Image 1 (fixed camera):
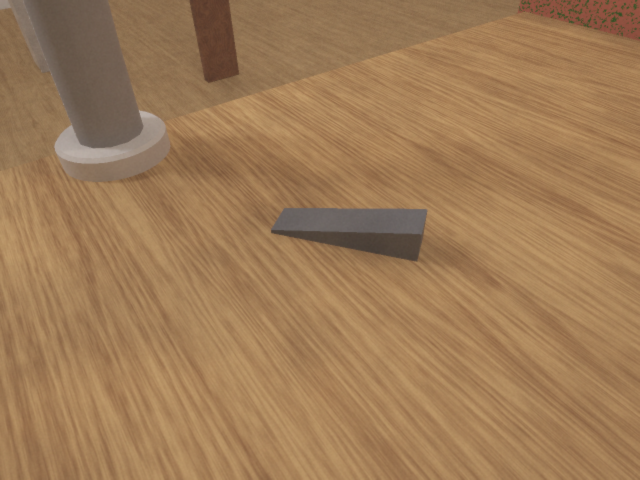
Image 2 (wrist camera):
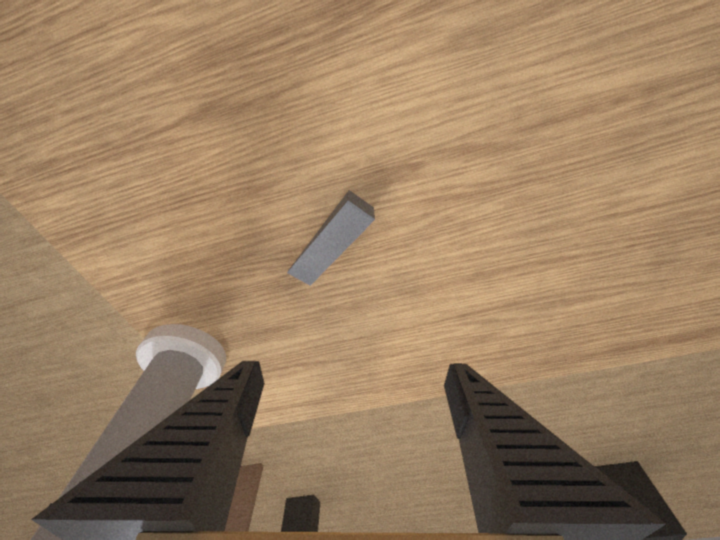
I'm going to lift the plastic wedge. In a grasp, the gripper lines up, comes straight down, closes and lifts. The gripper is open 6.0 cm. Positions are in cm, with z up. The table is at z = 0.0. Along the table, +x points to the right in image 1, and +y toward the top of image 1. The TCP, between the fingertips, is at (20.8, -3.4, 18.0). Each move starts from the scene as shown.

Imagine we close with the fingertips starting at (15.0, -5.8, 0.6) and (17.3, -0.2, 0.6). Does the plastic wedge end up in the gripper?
Yes

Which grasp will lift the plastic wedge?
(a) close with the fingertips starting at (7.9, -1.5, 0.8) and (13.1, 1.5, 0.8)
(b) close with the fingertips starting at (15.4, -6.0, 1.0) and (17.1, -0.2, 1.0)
(b)

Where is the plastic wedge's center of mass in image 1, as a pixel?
(365, 229)

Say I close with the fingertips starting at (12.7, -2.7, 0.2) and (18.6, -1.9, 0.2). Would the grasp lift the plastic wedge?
No

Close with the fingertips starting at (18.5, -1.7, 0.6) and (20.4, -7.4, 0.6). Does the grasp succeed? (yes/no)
no

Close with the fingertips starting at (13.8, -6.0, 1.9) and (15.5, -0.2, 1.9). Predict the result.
The fingers miss it, and close on air.

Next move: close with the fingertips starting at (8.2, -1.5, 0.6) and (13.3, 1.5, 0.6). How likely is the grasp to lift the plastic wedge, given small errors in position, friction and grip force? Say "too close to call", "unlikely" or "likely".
unlikely

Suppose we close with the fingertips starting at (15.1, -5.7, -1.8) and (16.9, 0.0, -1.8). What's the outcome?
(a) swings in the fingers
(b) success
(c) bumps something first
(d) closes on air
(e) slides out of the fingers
c

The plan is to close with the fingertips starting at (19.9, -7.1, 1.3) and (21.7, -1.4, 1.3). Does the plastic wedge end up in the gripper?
No
